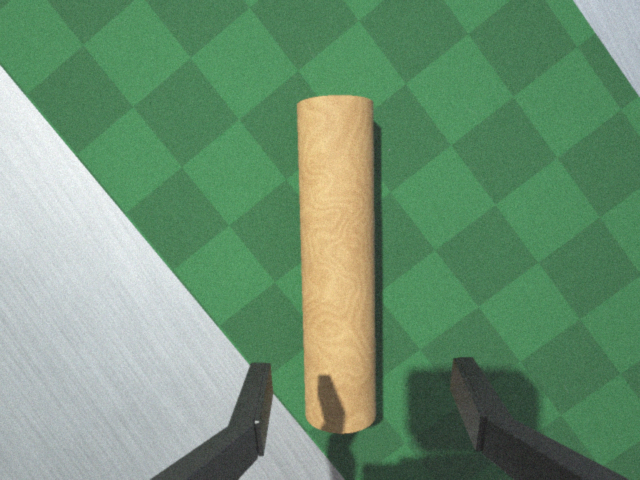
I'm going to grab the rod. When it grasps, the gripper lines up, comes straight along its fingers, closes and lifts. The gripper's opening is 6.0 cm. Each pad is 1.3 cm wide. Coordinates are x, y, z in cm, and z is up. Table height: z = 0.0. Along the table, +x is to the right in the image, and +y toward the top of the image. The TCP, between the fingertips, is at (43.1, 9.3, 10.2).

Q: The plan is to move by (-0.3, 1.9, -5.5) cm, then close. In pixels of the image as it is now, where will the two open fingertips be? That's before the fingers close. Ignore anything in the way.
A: (280, 286) and (409, 282)

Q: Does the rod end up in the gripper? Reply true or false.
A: false

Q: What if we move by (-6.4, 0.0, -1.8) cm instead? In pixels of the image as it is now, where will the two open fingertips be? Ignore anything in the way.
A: (111, 356) and (268, 352)

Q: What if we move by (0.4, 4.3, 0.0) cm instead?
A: (281, 251) and (466, 245)

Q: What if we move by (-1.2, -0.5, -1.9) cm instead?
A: (248, 367) and (404, 363)
